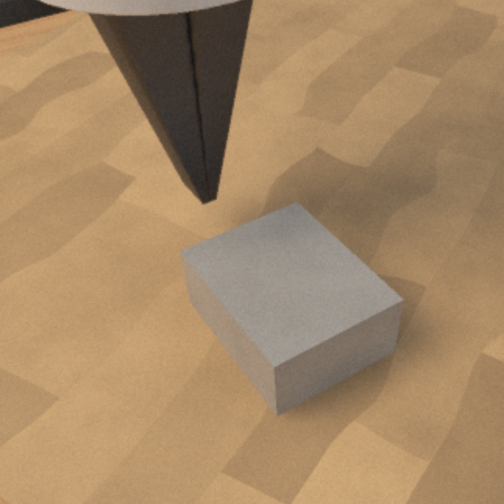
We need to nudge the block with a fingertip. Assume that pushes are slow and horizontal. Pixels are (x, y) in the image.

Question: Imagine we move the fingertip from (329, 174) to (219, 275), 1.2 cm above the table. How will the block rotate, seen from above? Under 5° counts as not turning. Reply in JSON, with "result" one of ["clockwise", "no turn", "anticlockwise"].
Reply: {"result": "anticlockwise"}
